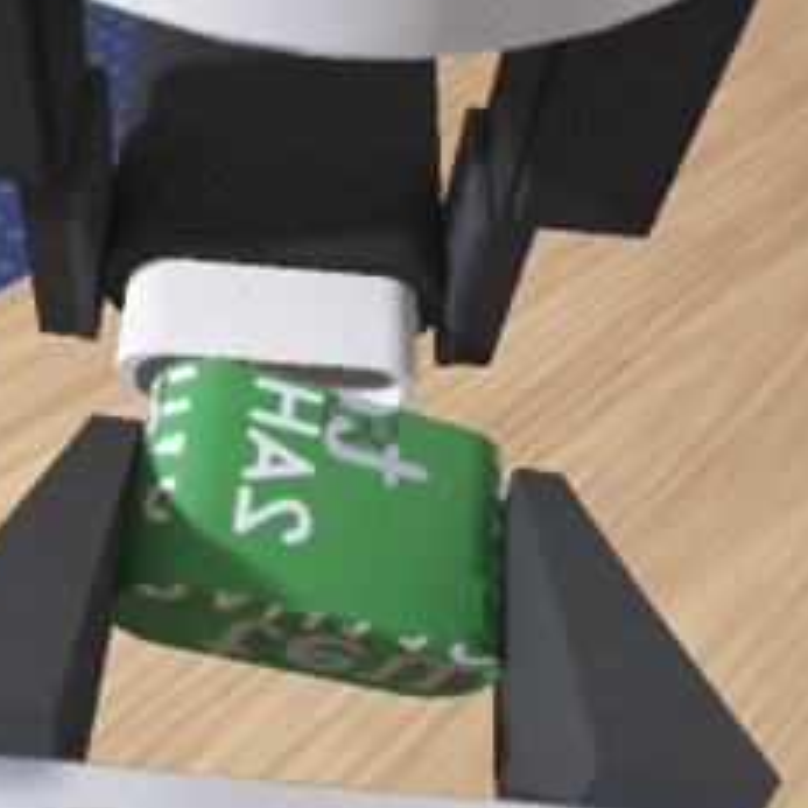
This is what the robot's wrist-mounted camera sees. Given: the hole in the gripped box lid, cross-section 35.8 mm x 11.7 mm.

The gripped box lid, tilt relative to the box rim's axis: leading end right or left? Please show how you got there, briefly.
Leading end at (331, 428)
20 mm back along its center line: (314, 601)
If it were straight, that would be at (327, 602)
The difference has a component of 12.2 px left
At about 10.33 px/mm, that's 12.2 / 10.33 = 1.2 mm
Its tail end leans asin(1.2 / 20) = 3° that way, so its leading end points right
Answer: right
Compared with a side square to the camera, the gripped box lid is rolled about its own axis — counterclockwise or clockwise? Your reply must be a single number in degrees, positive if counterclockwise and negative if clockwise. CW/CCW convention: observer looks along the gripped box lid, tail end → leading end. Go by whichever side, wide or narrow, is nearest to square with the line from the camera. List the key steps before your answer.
Across its leading end, its midline runs from (155, 380) to (492, 472)
Square to the camera, that would run from (150, 411) to (509, 445)
So it's rolled about 18° clockwise
Answer: -18
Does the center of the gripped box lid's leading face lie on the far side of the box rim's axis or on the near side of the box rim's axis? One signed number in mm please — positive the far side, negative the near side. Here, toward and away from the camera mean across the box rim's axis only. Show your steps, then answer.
Leading end at (331, 428), box rim at (269, 386)
Gap along the axis ≈ 11.2 mm
Pushed straight on, it lands at (333, 344)
Its miss has a component of 45.3 px to the near side
Scale that way ≈ 5.09 px/mm
Offset = 45.3 / 5.09 = 8.9 mm
Answer: -8.9
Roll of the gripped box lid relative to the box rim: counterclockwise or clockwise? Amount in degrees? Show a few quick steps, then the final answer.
Across its leading end, its midline runs from (155, 380) to (492, 472)
Matched to the box rim, that would run from (149, 407) to (508, 449)
So it's rolled about 16° clockwise
Answer: clockwise, 16°
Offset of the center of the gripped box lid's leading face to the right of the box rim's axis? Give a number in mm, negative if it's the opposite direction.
+7.1
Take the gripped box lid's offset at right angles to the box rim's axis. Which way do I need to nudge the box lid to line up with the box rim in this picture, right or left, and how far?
Left, 7.1 mm
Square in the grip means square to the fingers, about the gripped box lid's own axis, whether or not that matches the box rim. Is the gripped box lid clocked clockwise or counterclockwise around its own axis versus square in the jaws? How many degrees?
clockwise, 14°
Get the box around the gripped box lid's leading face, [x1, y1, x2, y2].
[151, 357, 501, 490]
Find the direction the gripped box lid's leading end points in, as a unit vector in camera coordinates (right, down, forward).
[0.04, -0.81, 0.59]
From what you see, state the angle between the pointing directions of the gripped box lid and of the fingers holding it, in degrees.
16°
